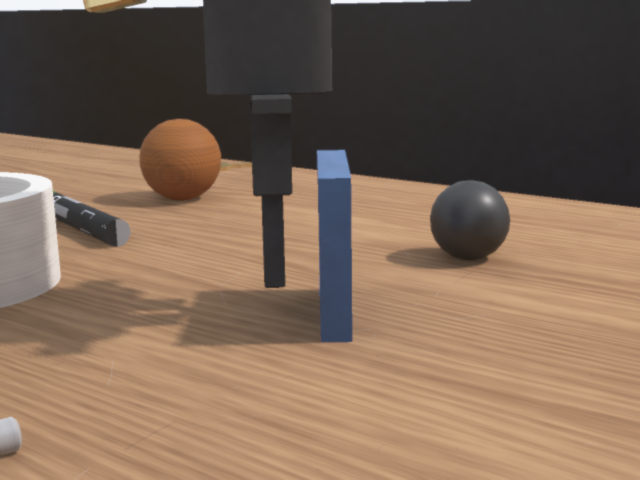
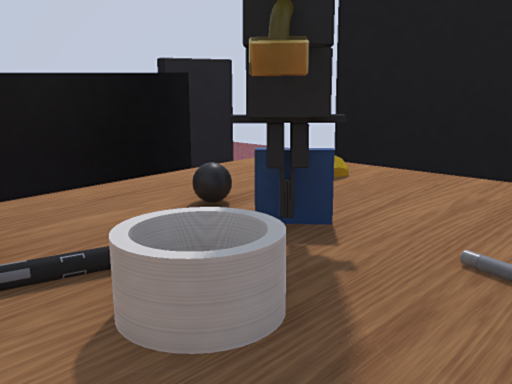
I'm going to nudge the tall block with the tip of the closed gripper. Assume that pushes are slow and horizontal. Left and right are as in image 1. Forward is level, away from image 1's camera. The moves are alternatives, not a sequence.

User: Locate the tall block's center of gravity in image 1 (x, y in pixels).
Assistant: [333, 240]

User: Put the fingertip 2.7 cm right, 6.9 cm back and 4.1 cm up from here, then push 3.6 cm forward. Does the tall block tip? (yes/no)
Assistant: no

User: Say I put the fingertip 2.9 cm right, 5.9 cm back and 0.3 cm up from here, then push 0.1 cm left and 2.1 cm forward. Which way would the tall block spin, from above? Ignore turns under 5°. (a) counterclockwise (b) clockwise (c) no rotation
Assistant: c

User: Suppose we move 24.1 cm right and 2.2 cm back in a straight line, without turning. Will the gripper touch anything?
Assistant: Yes.

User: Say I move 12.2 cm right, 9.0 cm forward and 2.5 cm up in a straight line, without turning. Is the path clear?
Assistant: No.

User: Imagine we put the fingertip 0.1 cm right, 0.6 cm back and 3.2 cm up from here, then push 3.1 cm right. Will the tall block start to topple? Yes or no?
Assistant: Yes

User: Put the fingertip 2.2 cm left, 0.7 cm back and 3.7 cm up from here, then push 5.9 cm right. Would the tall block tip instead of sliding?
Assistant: Yes

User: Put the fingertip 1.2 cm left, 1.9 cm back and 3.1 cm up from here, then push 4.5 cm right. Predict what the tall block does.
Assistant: It starts to tip over.

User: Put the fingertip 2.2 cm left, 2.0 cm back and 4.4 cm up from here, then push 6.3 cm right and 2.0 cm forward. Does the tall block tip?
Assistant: Yes
